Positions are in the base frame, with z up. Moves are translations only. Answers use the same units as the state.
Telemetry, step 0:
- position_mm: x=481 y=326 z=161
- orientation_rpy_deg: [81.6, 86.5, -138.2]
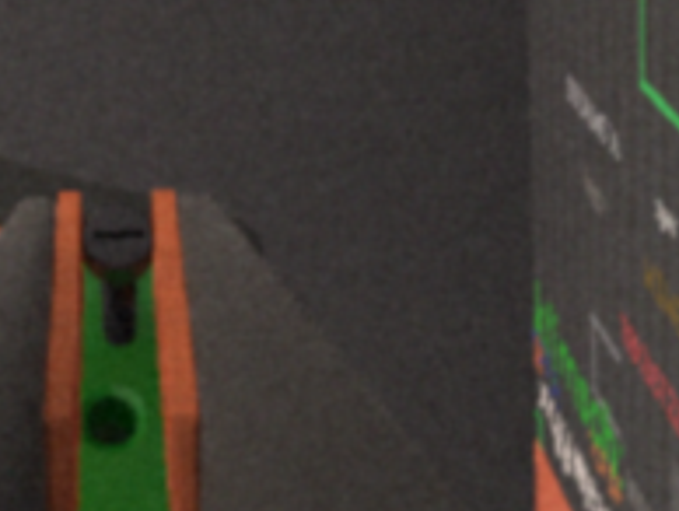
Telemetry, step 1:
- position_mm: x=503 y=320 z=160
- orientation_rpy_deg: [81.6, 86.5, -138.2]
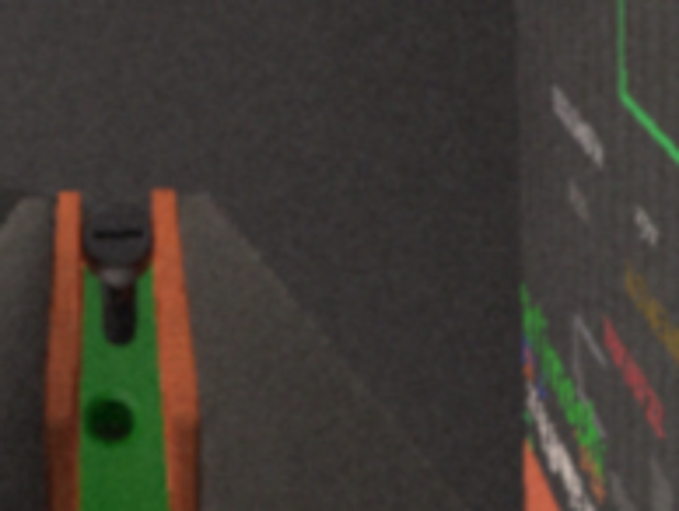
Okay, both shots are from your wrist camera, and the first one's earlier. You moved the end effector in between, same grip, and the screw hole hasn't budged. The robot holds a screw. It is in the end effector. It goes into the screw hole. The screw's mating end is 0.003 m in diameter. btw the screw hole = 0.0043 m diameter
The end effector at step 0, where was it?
x=481 y=326 z=161
